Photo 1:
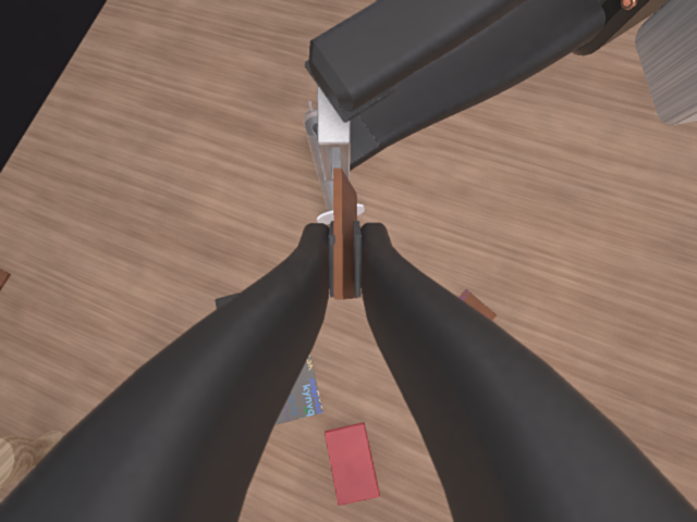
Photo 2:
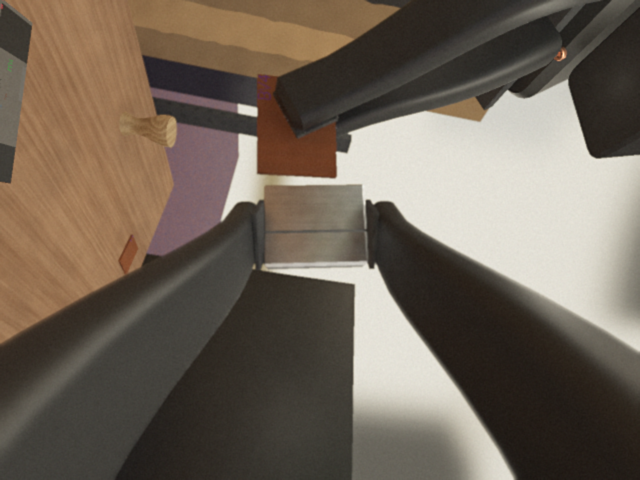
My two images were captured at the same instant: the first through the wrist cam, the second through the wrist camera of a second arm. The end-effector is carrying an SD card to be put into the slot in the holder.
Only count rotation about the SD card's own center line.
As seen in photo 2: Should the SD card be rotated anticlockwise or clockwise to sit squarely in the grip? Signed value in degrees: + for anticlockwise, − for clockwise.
+10
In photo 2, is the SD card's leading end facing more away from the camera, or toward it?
toward
